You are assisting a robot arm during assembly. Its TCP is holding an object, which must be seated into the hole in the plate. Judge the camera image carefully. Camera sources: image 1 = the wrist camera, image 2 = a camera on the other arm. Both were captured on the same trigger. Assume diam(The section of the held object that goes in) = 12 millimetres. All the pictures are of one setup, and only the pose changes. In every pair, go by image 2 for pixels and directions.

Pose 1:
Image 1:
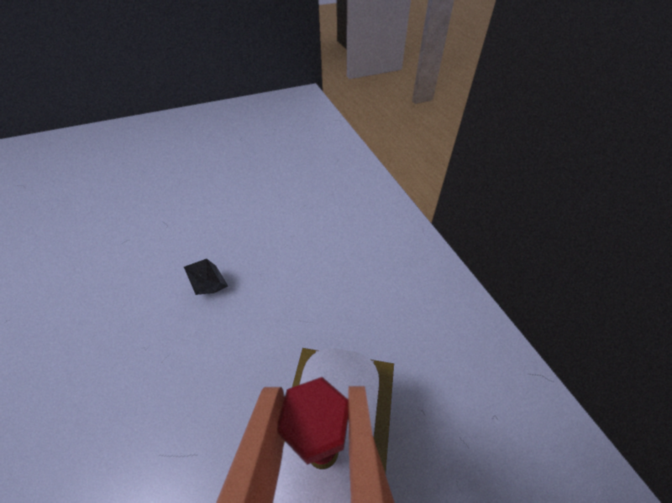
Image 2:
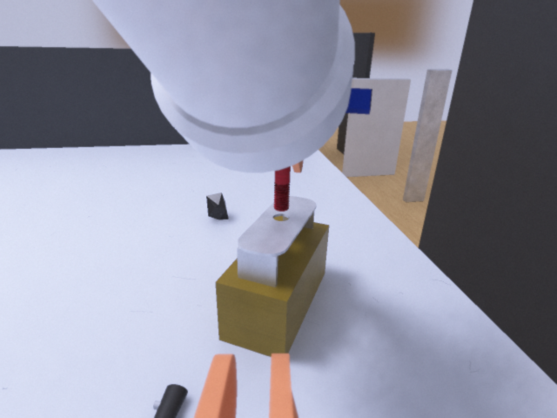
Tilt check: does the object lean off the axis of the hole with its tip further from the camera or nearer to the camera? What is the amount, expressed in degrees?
0.0 degrees

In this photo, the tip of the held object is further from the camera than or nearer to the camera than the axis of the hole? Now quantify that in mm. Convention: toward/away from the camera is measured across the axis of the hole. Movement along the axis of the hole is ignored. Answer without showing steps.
0.0 mm
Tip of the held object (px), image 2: (281, 208)
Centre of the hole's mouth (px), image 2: (281, 217)
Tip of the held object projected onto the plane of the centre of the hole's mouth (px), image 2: (281, 217)
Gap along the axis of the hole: 7.7 mm

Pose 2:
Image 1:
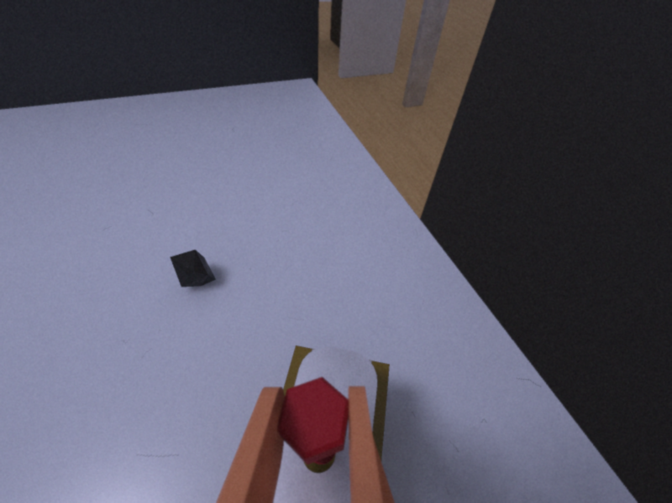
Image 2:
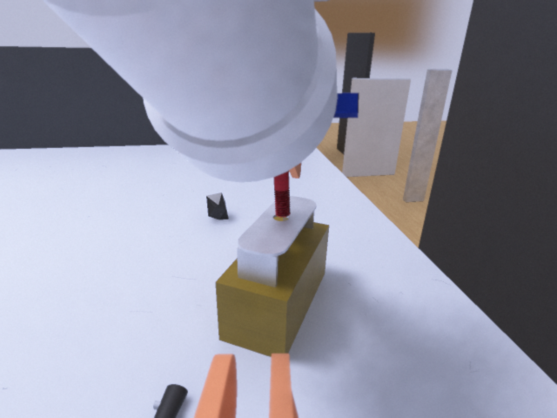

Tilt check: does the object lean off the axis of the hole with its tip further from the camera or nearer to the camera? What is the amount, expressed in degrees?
Nearer, 0.7 degrees

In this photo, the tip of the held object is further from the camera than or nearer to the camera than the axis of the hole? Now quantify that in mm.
Further, 1.6 mm
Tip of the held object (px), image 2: (282, 214)
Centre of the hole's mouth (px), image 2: (281, 217)
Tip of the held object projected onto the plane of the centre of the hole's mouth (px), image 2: (282, 216)
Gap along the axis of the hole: 2.0 mm
